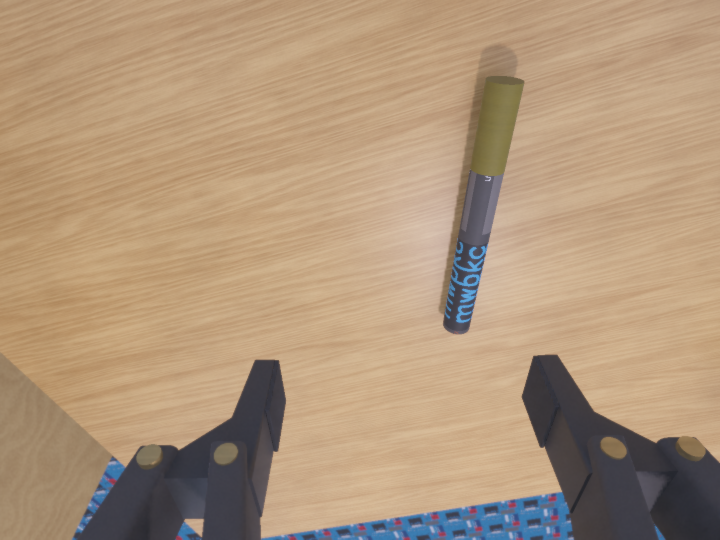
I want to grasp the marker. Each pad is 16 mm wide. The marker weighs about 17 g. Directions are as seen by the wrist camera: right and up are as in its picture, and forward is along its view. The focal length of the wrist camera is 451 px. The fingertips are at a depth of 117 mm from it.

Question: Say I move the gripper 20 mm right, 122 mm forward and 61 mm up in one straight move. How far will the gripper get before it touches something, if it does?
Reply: About 120 mm

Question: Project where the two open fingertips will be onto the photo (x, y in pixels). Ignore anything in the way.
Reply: [360, 208] and [479, 206]

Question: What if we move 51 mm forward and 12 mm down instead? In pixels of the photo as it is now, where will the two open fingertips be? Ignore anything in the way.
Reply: [306, 380] and [475, 377]

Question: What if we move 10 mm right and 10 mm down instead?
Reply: [323, 418] and [567, 414]

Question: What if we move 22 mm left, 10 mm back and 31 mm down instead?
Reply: [184, 523] and [451, 520]

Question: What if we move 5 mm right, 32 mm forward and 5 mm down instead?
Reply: [315, 373] and [506, 369]

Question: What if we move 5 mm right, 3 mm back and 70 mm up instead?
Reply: [298, 104] and [549, 98]

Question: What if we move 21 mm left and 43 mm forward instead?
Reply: [244, 350] and [422, 347]

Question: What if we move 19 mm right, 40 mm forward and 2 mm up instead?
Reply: [358, 345] and [540, 342]

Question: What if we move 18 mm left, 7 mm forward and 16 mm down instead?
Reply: [222, 434] and [452, 430]
